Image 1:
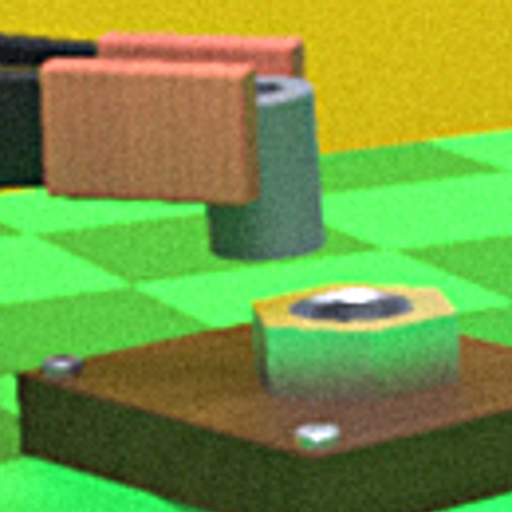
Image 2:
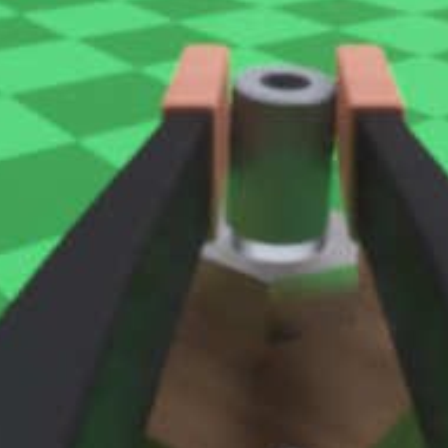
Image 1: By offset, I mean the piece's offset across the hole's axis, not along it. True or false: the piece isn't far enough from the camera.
False
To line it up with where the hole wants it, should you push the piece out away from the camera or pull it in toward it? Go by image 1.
Pull in
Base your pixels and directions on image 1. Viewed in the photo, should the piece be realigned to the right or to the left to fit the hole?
Right
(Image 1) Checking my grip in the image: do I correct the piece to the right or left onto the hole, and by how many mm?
Right, 13 mm
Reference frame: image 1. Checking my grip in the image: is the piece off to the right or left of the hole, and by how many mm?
Left, 13 mm
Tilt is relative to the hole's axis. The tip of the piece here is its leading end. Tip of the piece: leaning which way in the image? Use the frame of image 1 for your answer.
Right
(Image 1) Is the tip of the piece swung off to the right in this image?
Yes.
